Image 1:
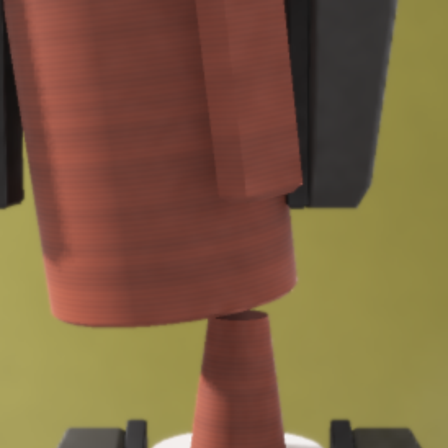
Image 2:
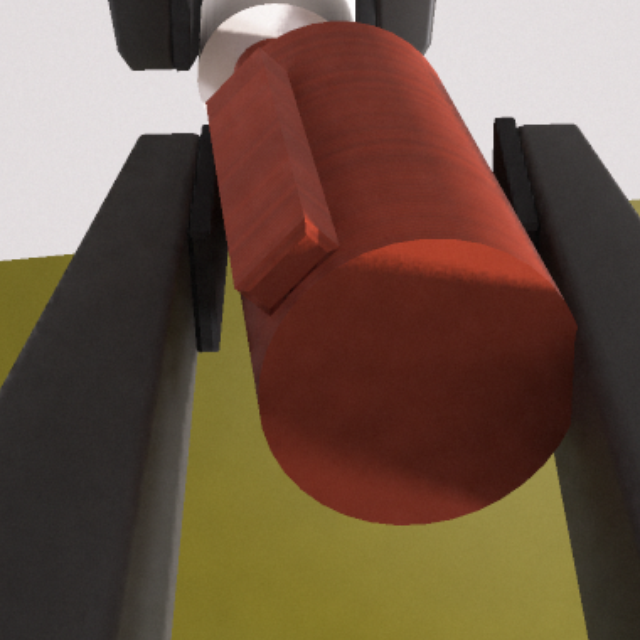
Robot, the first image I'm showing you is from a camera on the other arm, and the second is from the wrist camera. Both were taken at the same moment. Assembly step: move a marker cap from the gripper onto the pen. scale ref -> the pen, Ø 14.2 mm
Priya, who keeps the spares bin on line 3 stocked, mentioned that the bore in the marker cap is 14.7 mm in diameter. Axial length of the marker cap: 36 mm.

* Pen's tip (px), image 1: x=238, y=314
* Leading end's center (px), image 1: x=175, y=298
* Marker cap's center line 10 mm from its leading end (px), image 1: x=156, y=155
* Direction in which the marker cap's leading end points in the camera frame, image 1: [0.12, 0.95, 0.29]
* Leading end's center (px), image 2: x=334, y=133
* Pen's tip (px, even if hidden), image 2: x=274, y=129
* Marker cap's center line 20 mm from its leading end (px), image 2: x=375, y=252
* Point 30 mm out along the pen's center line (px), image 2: x=260, y=337
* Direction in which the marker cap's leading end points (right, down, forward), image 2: [-0.15, -0.41, 0.90]
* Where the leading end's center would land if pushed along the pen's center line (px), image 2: x=334, y=127
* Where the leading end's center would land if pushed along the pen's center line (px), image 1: x=175, y=314
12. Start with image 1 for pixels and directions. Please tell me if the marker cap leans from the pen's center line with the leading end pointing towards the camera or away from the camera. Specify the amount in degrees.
1° away
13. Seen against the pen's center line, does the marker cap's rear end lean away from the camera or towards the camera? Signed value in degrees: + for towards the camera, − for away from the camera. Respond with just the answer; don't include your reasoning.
1
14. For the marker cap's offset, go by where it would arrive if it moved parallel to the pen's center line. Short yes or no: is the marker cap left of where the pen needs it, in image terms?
Yes
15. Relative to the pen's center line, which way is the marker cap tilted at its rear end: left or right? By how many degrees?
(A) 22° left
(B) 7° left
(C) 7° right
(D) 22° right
B
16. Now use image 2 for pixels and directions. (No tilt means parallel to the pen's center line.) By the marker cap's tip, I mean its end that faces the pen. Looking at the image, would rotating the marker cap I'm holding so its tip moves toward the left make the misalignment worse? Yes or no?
Yes
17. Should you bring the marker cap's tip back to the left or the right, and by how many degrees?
The right, 7°
